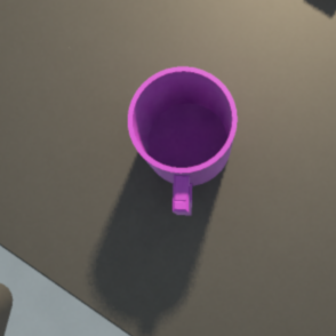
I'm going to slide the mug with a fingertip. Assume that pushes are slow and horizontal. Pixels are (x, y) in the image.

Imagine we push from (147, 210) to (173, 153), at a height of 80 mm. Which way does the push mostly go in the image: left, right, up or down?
up

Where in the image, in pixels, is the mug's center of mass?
(185, 140)

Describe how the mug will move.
It slides along with almost no turn.
